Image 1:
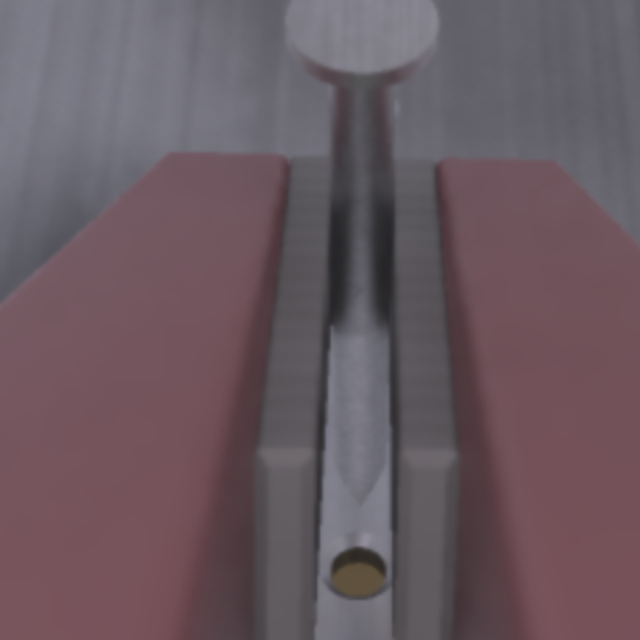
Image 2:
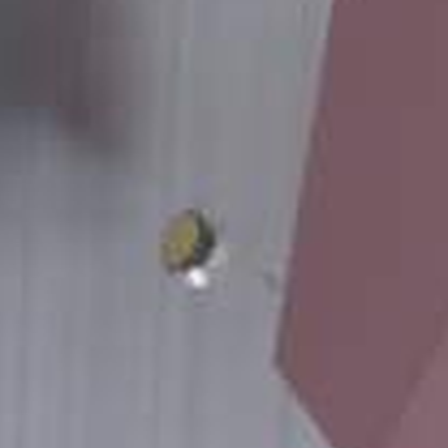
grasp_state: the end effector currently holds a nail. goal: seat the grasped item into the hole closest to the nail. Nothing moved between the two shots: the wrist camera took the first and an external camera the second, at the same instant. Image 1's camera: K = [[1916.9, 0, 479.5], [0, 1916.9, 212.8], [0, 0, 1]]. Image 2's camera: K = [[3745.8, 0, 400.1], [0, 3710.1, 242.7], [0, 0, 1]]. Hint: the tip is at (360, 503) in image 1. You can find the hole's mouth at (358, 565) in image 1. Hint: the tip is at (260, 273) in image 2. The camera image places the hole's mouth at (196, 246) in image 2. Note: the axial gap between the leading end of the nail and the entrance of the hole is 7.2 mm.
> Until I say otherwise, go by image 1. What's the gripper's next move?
It's lined up and straight, so guide it straight in.
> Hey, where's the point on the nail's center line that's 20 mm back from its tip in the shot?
(360, 292)
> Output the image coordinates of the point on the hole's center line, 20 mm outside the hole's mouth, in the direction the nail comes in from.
(361, 375)
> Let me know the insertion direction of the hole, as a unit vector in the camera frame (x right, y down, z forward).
[-0.06, 0.66, 0.75]
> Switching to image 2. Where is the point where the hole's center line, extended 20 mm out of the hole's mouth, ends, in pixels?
(385, 325)
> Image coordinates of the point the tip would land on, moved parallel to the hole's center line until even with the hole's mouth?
(195, 246)
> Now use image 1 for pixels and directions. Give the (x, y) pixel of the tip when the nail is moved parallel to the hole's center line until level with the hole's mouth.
(359, 566)
